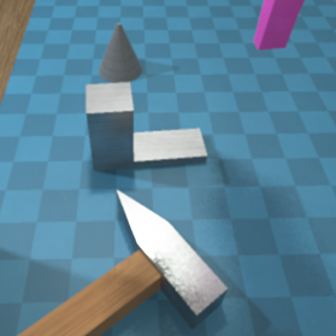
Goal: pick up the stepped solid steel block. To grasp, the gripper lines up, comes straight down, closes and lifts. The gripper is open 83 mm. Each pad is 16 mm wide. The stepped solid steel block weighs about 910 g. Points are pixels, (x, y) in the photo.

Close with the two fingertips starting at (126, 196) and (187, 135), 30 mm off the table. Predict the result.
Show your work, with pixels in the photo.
Way in: clear.
Between the pads: nothing. They close 20 mm short of it.
Answer: The fingers miss it, and close on air.
